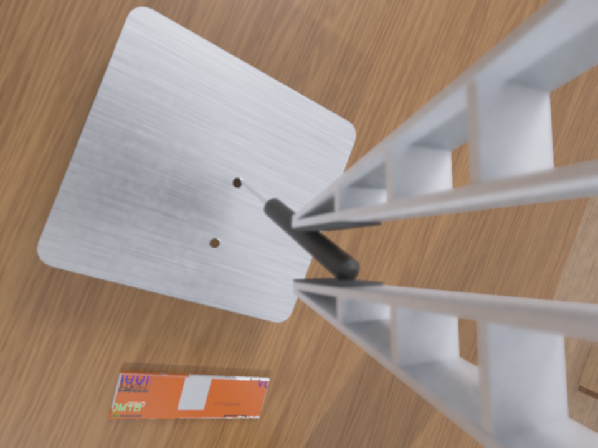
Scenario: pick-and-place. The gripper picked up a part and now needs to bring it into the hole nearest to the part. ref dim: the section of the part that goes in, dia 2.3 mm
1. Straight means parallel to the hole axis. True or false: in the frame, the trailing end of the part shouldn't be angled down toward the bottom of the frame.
True

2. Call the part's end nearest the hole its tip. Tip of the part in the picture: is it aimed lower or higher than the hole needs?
higher

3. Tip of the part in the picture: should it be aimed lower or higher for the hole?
lower

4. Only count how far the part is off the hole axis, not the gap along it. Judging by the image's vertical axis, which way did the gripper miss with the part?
Up

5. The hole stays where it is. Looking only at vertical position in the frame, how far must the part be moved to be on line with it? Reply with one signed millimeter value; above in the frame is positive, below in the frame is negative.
-1 mm

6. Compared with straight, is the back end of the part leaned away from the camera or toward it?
Away from the camera
